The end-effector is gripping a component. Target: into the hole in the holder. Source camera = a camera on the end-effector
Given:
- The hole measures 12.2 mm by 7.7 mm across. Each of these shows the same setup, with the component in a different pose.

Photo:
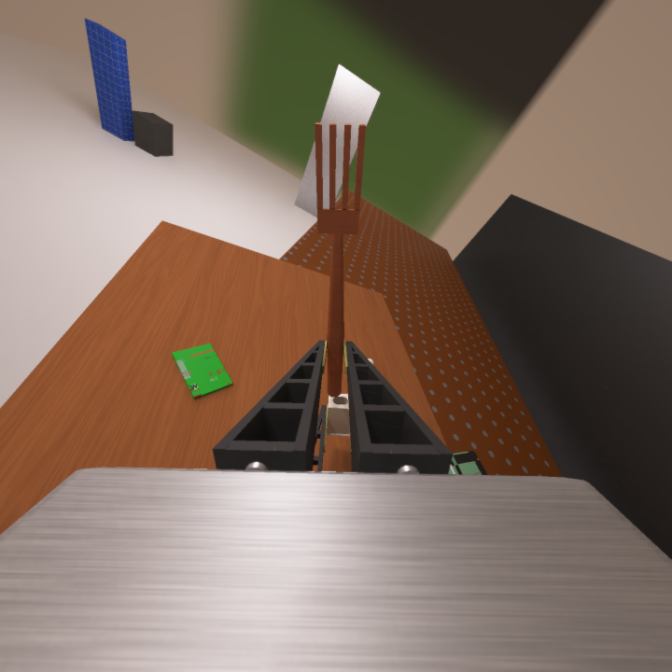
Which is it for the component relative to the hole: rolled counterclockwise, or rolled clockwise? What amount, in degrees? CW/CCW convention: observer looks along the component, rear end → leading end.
1° counterclockwise
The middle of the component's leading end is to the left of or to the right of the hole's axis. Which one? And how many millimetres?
5.3 mm left
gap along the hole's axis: 6.7 mm

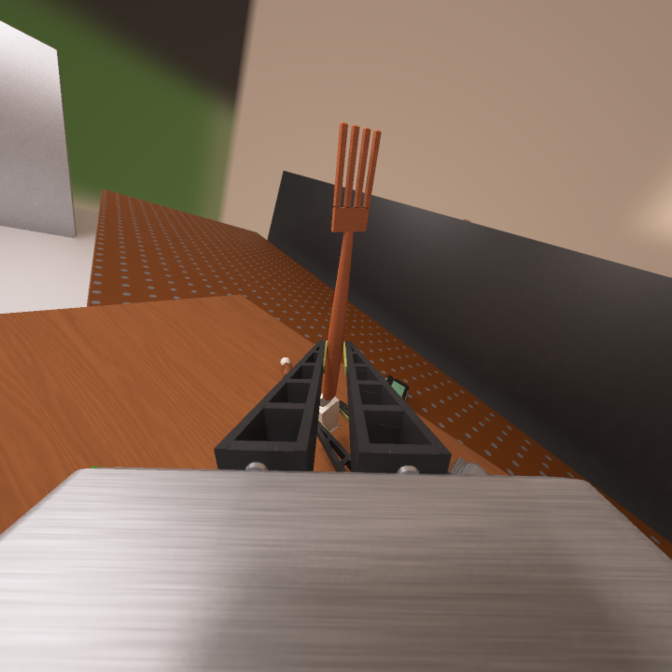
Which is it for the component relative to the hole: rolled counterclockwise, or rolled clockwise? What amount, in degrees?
14° clockwise
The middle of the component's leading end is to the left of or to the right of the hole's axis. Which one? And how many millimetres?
3.2 mm right
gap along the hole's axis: 9.1 mm

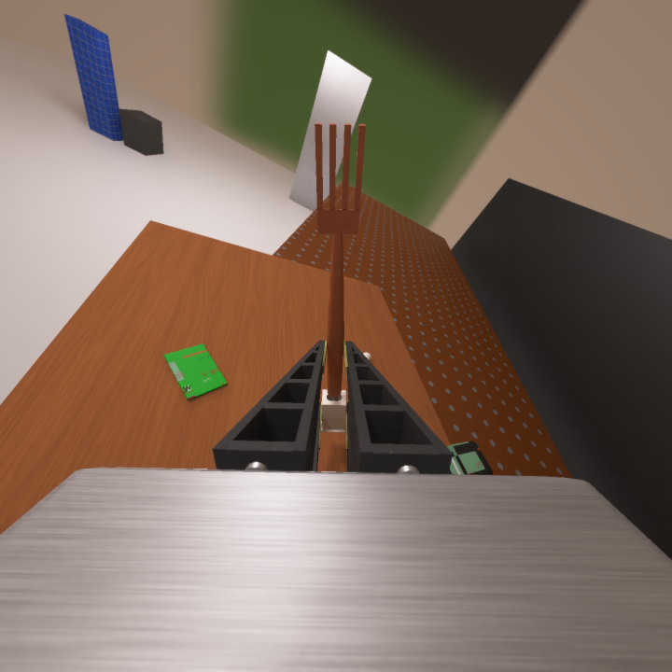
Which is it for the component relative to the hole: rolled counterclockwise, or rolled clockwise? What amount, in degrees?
0°
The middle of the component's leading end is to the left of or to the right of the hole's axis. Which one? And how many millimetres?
0.0 mm
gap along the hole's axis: 2.1 mm

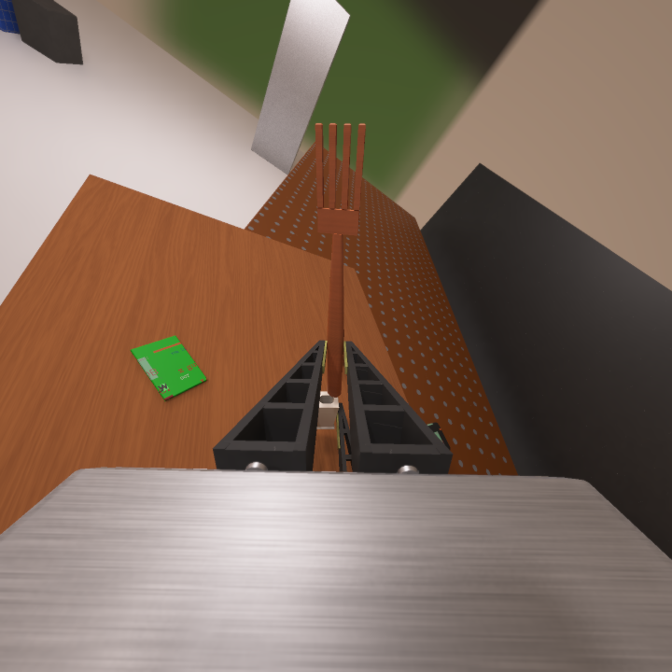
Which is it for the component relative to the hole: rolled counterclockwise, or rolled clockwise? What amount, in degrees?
17° clockwise
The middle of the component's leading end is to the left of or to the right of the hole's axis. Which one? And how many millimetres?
4.9 mm right
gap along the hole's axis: 8.6 mm
